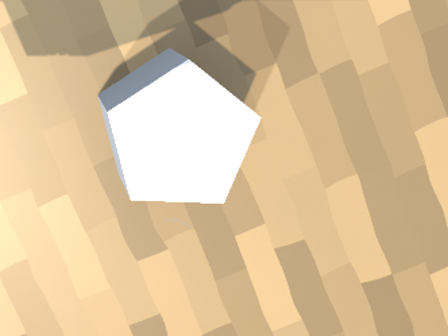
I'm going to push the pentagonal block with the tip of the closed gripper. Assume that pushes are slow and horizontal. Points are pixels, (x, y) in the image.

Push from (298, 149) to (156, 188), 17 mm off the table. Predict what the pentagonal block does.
It slides, and turns clockwise by about 45° (seen from above).
